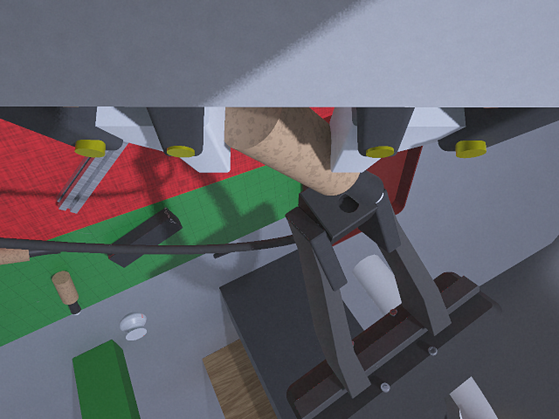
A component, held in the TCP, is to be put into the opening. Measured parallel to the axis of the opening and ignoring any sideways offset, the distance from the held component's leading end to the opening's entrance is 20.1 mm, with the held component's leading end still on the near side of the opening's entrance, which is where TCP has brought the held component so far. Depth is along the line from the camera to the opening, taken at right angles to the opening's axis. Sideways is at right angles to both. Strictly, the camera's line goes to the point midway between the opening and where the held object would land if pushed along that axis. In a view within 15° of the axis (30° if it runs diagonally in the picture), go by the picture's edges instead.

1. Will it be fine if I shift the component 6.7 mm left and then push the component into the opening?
No. Swing the component's rear end 27 degrees right and 20 degrees away from the camera, pivoting on its tip. Then make that move, and slide it straight in.
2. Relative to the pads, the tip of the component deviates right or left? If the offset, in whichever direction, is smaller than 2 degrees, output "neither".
right
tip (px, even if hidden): (374, 194)
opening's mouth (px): (348, 202)
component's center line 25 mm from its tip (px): (342, 172)
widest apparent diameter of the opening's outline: 20 px
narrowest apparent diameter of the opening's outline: 19 px
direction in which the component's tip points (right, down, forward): [0.57, 0.21, 0.80]
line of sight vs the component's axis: 26 degrees
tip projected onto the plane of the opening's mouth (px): (363, 211)
